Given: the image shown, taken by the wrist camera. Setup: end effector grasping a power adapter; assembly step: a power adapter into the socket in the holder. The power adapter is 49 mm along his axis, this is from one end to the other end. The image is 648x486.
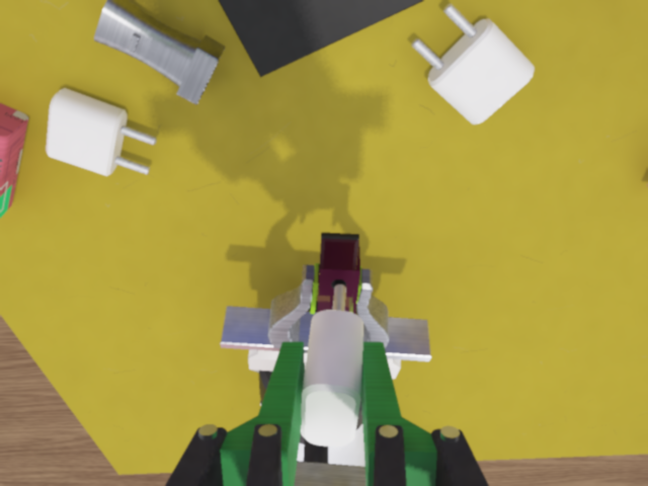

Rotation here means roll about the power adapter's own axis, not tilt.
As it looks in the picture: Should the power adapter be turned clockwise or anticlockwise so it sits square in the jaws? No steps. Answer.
anticlockwise

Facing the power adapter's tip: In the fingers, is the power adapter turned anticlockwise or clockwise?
anticlockwise

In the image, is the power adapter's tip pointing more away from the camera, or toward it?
away
